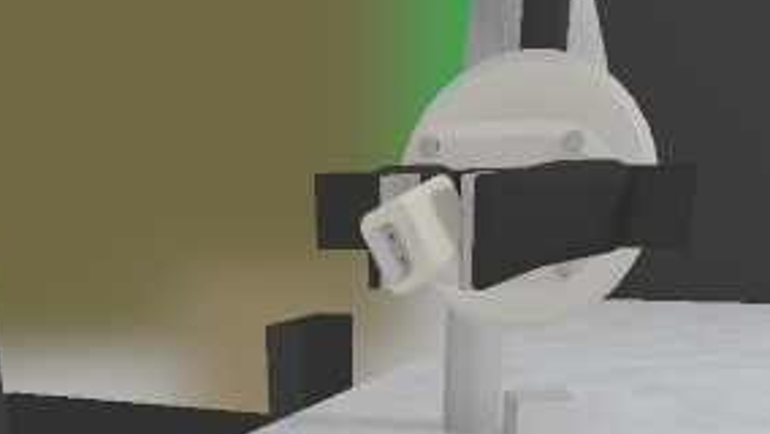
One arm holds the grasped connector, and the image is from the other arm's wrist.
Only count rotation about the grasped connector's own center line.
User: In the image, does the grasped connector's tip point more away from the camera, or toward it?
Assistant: toward

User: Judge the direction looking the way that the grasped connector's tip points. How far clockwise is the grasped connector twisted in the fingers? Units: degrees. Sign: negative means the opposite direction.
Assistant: 26.5

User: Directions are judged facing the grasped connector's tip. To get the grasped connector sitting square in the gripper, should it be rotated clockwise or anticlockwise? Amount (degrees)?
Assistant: clockwise, 26.5 degrees

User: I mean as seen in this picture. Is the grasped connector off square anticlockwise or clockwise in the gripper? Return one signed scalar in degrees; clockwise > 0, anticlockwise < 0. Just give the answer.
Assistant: -26.5
